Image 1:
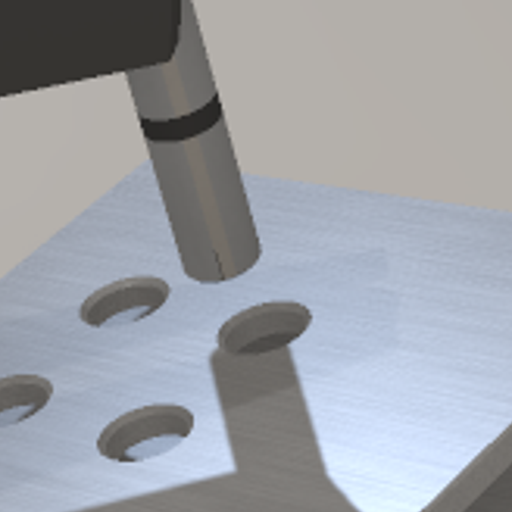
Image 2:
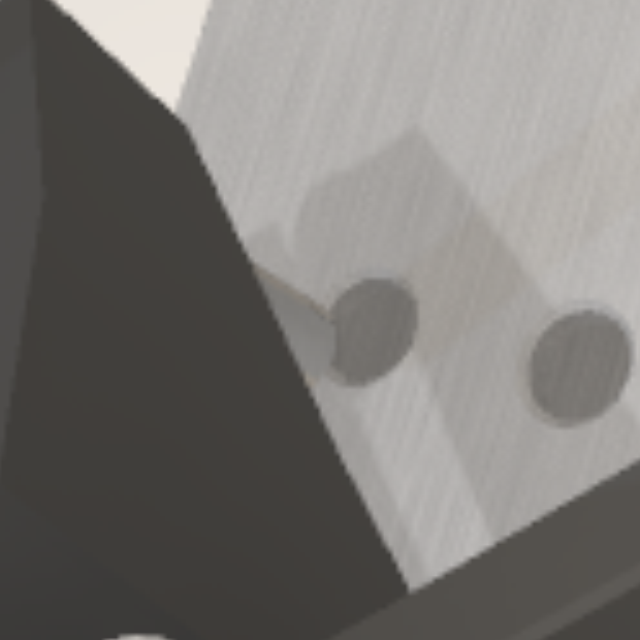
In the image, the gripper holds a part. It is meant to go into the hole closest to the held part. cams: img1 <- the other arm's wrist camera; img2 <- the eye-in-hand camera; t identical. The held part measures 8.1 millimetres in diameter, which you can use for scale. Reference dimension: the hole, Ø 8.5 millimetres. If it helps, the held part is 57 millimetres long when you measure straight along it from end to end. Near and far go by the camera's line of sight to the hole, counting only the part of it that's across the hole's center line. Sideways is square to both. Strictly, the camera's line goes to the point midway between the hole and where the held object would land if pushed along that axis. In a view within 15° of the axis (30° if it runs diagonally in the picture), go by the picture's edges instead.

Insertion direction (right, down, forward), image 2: [0.59, 0.34, 0.73]
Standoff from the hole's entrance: 6.4 mm
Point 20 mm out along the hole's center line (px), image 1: (213, 154)
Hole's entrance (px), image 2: (364, 326)
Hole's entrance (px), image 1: (264, 327)
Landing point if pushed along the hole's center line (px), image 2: (338, 374)
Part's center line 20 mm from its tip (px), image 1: (173, 88)
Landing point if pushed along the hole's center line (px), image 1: (239, 316)

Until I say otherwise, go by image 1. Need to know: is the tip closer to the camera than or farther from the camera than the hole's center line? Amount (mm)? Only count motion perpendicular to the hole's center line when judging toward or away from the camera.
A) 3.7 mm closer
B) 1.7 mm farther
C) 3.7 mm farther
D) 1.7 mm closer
C

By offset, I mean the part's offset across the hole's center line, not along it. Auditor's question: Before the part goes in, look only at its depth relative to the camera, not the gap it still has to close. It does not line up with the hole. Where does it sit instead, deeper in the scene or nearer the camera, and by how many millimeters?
Deeper in the scene, 3.7 mm
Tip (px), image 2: (292, 350)
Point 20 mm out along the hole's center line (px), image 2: (217, 242)
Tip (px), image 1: (223, 262)

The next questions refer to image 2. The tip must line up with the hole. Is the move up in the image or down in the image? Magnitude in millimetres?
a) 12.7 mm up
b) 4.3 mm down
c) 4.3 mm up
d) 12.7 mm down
c

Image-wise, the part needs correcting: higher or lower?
Higher
